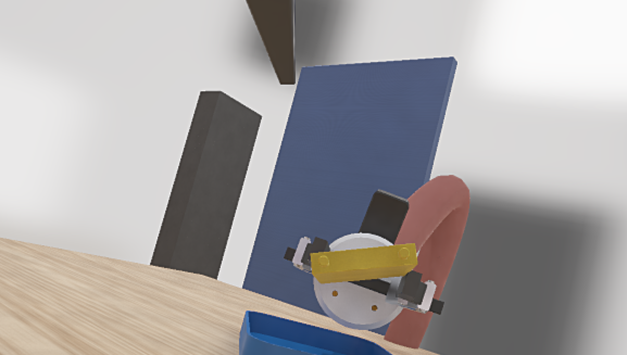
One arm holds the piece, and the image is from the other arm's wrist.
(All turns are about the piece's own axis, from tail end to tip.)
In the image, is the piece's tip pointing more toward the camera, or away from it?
toward

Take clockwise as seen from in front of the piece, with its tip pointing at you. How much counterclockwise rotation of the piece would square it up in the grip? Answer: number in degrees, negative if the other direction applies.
-25
